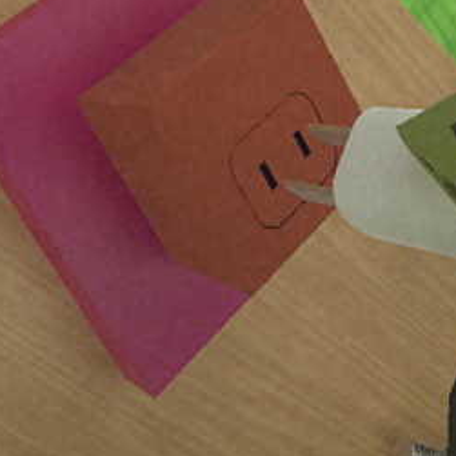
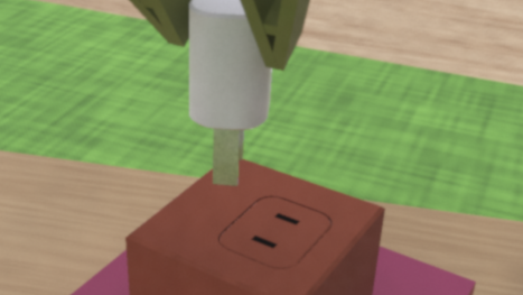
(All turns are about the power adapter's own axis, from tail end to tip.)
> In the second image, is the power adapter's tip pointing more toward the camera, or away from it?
away
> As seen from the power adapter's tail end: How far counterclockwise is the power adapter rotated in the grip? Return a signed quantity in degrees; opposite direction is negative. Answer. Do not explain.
22
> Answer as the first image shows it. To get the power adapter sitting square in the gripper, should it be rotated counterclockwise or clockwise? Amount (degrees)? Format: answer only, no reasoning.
clockwise, 22°
